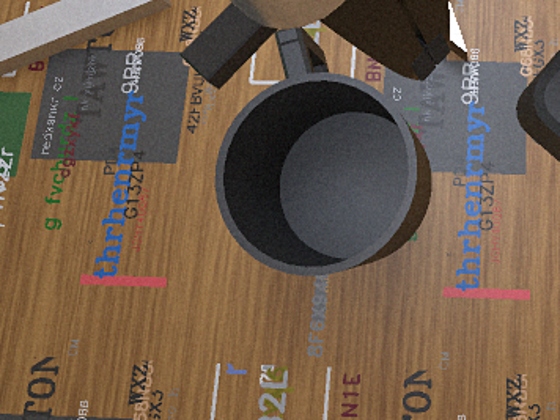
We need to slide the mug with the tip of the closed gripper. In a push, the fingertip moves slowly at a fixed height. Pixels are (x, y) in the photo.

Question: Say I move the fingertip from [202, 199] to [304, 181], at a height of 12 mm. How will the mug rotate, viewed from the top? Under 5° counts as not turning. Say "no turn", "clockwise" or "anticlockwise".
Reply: no turn
